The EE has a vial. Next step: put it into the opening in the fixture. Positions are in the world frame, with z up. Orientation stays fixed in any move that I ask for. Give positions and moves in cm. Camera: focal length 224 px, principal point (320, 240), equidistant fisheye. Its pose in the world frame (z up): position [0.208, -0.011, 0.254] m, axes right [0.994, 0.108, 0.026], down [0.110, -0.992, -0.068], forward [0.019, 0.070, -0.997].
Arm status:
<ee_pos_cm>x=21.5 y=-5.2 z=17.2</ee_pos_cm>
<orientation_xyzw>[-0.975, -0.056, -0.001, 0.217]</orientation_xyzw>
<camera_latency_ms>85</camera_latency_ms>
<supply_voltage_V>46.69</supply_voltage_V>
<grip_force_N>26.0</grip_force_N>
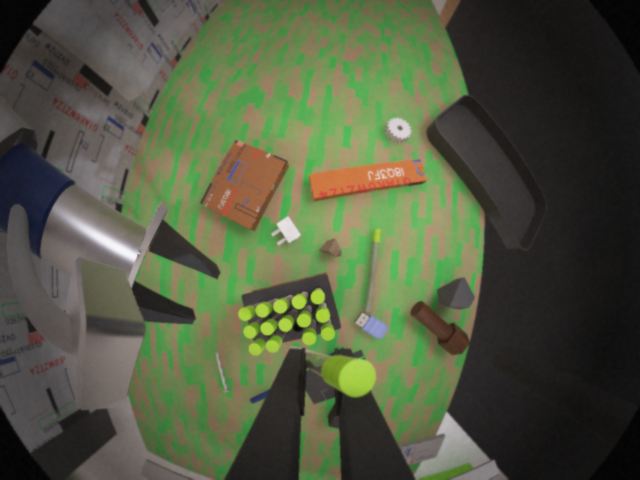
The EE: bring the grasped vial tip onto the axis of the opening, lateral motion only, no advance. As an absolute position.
x=21.1 y=-5.1 z=17.2
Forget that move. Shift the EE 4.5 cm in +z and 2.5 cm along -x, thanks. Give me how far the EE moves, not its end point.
x=-2.5 y=0.0 z=4.5
